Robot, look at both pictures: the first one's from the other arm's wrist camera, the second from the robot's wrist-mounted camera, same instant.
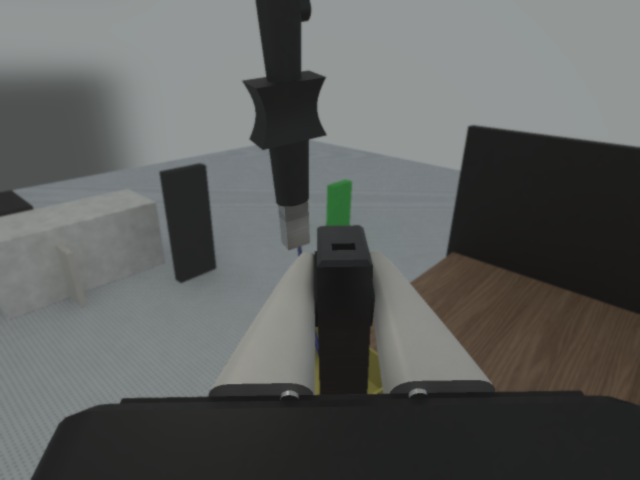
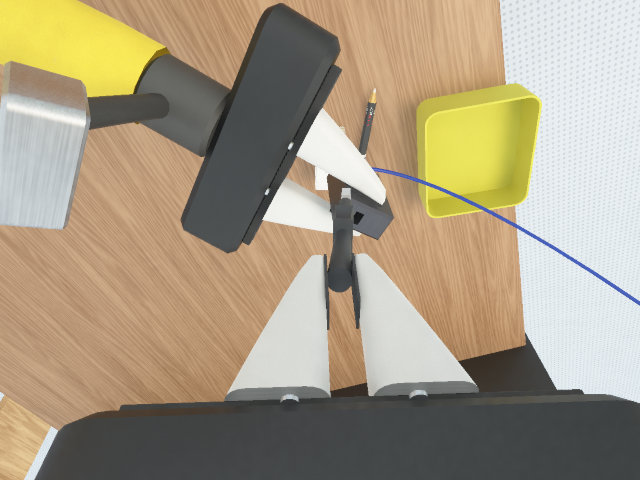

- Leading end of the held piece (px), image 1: (295, 243)
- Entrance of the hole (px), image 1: (343, 246)
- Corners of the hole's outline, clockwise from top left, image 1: (331, 243), (354, 243), (356, 249), (332, 250)
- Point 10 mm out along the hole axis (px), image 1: (343, 221)
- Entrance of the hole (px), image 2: (357, 218)
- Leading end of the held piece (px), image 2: (346, 194)
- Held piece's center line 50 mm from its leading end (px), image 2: (342, 238)
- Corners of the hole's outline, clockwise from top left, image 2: (356, 211), (364, 214), (357, 225), (349, 221)
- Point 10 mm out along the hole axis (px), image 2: (359, 227)
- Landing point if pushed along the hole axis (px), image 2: (344, 185)
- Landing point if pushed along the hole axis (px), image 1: (297, 272)

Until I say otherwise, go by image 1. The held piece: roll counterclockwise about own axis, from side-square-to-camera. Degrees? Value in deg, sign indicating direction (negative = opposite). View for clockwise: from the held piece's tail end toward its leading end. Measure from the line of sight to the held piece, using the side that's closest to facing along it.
25

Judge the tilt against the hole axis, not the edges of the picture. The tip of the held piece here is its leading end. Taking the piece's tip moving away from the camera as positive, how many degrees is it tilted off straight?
9°

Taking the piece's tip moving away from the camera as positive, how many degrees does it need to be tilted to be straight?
-9°

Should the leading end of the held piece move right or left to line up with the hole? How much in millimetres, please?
Right, 16.0 mm

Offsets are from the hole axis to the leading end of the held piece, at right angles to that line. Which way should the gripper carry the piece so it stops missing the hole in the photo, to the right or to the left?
It should carry it to the right.

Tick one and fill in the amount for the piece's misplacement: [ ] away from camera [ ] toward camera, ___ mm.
Toward camera, 18.2 mm

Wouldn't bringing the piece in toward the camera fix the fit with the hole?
No

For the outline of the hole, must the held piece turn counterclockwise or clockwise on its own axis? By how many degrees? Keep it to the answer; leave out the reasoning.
Clockwise, 29°

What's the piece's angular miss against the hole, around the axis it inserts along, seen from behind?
29 degrees counterclockwise

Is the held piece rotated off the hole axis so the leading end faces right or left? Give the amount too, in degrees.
Right, 1°
